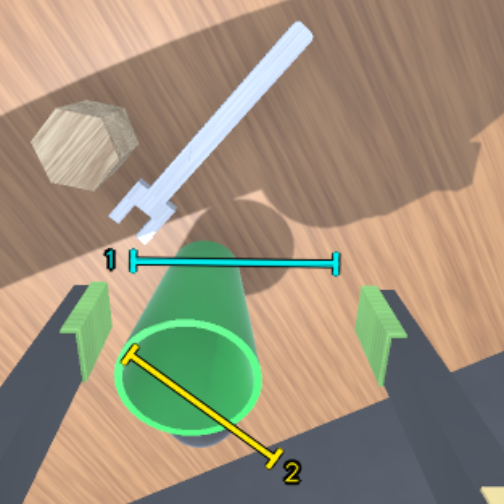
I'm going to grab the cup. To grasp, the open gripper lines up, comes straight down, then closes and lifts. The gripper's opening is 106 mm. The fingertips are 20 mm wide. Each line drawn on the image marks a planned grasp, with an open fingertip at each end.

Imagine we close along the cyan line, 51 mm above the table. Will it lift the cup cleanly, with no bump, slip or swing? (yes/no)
no
